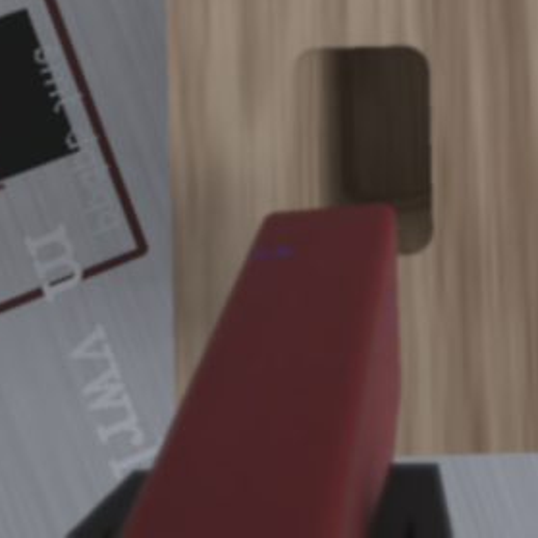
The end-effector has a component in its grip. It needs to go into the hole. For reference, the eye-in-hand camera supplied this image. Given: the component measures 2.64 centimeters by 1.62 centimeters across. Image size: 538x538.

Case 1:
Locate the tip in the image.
[332, 309]
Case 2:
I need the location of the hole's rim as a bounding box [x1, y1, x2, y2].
[290, 44, 434, 258]
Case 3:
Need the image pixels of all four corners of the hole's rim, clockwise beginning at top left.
[290, 48], [428, 44], [434, 254], [295, 258]
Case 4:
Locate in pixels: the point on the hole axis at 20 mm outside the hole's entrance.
[319, 192]
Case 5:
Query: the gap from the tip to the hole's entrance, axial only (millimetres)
20.0 mm
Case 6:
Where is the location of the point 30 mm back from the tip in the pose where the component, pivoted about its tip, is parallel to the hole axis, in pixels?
[242, 429]
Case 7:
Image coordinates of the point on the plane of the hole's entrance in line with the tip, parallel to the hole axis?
[373, 254]
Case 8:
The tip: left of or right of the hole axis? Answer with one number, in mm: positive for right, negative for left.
1.7
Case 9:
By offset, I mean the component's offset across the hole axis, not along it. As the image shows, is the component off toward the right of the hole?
Yes
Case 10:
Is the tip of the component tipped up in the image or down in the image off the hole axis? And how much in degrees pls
Up, 5.5°
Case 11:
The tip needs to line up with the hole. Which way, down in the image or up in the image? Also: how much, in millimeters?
Up, 14.7 mm
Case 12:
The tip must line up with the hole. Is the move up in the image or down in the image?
Up
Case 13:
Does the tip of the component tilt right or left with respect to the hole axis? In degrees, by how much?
Left, 9.8°
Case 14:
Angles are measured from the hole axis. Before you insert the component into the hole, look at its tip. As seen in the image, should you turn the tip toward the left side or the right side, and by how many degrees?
The right side, 9.8 degrees
